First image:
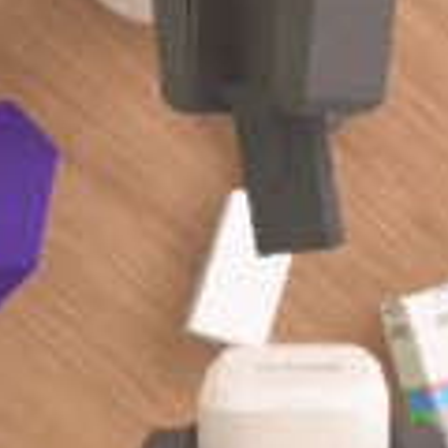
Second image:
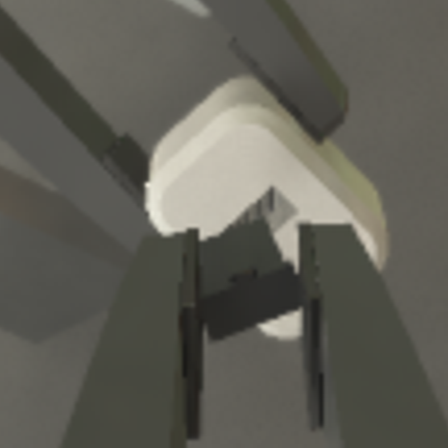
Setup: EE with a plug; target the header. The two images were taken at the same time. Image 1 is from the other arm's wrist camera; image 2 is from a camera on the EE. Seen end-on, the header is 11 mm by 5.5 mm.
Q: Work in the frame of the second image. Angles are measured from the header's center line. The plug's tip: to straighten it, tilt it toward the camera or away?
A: Toward, by 6.2°.

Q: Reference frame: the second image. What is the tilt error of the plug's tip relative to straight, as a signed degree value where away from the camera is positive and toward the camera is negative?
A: +6.2°

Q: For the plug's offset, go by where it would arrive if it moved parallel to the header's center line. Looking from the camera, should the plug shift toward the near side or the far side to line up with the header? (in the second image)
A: Far side

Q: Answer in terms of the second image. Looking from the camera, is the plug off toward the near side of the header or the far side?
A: Near side

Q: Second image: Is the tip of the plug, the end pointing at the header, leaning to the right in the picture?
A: No

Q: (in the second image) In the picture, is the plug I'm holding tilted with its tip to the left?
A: Yes

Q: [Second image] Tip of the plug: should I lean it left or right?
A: Right.

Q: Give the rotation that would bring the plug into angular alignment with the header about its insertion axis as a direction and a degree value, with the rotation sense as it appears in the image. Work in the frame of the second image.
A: anticlockwise 25.8 deg

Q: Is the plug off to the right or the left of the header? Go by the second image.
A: It's off to the left.

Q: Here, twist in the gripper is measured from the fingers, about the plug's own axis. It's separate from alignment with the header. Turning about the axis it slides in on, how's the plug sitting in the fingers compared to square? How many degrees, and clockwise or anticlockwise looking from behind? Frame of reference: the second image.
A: 15.5 degrees anticlockwise

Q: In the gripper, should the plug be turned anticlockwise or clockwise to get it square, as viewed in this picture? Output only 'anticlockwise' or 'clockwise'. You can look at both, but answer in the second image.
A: clockwise
